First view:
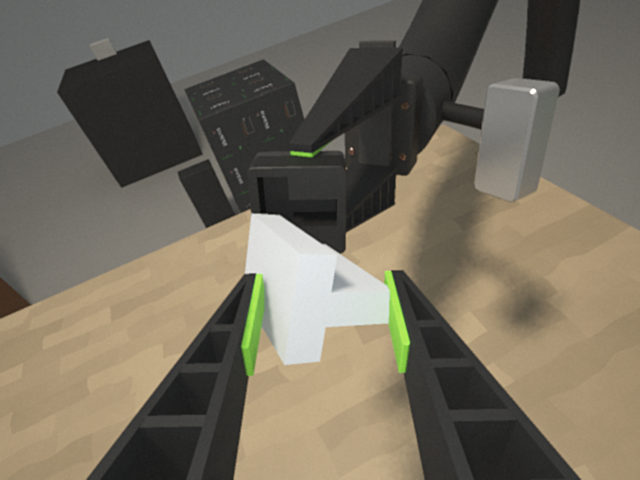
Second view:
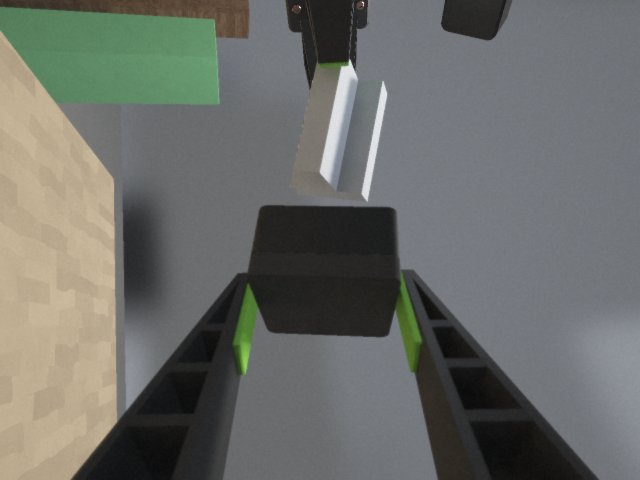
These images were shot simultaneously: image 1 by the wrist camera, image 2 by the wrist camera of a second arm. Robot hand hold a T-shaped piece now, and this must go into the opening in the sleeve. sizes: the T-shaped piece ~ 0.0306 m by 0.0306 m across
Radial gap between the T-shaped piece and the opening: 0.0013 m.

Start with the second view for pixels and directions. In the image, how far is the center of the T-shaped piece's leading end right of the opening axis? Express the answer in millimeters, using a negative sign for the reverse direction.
-4.6
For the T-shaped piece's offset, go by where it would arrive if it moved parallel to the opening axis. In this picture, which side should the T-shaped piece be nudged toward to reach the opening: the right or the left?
It should be nudged toward the right.
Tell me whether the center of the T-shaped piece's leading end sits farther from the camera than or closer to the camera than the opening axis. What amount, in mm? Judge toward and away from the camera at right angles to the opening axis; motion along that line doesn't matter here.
3.2 mm farther
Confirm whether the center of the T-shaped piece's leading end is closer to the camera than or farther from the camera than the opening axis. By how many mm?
3.2 mm farther
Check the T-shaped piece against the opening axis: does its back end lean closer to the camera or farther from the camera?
closer
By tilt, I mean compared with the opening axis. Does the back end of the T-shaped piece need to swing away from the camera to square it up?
Yes
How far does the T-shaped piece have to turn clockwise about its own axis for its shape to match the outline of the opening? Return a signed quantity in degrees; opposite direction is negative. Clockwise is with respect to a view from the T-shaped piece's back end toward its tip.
-13
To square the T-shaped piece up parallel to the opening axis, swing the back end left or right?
left
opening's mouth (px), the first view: (298, 213)
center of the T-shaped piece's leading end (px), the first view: (287, 256)
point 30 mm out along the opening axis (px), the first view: (293, 246)
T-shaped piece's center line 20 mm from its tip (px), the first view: (306, 274)
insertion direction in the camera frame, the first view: [0.01, -0.46, 0.89]
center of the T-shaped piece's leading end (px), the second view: (320, 186)
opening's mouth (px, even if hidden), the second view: (329, 244)
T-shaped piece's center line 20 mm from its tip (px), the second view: (330, 137)
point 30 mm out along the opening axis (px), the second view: (332, 178)
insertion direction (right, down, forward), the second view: [-0.06, 0.82, -0.56]
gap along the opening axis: 28.7 mm
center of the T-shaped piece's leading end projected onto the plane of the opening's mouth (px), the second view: (315, 248)
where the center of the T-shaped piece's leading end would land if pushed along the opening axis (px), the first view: (292, 223)
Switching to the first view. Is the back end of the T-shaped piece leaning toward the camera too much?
Yes
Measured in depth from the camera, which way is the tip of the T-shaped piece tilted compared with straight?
Away from the camera
